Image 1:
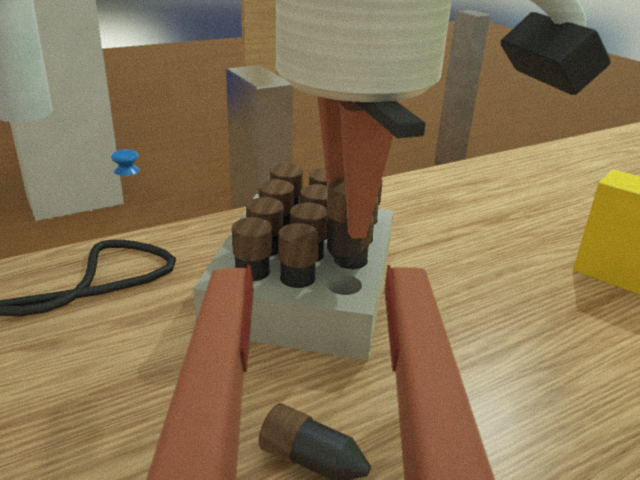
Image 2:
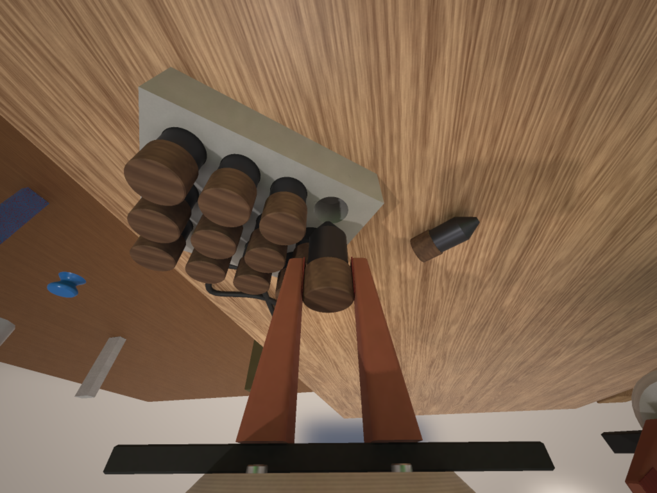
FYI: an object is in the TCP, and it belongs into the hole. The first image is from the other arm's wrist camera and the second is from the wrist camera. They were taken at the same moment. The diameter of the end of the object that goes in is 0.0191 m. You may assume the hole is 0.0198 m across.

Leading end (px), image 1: (343, 265)
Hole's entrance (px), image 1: (343, 284)
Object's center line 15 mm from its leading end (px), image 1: (345, 241)
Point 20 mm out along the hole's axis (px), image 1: (346, 253)
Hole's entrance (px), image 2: (331, 210)
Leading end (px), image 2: (327, 224)
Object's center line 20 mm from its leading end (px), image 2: (328, 252)
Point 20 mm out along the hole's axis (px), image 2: (331, 235)
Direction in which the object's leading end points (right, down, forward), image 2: [-0.01, -0.74, 0.67]
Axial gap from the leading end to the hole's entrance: 10.9 mm
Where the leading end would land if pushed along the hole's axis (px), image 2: (327, 211)
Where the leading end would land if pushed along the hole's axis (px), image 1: (342, 282)
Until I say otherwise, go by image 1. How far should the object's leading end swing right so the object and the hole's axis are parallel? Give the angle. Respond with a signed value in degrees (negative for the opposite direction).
0
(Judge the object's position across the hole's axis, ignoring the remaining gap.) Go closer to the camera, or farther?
Closer.
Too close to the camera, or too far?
Too far.
